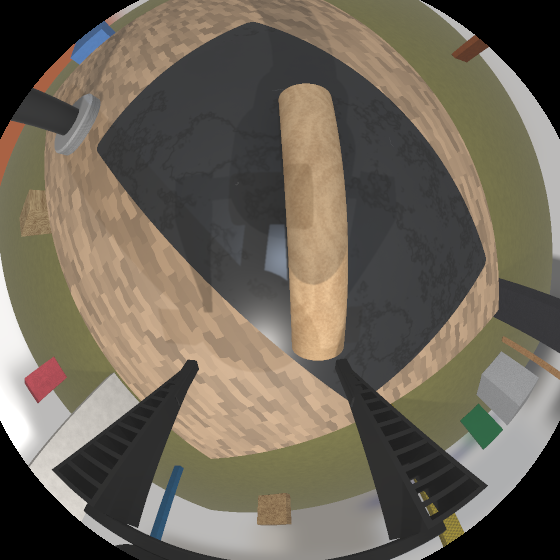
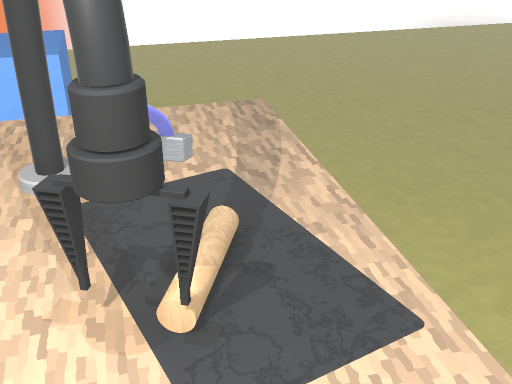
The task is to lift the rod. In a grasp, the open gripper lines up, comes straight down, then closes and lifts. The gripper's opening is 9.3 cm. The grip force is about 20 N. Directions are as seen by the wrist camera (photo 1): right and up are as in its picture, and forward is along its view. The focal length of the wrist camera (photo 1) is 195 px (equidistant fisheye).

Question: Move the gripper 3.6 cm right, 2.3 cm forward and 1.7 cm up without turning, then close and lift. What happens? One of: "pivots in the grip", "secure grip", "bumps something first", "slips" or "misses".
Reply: secure grip
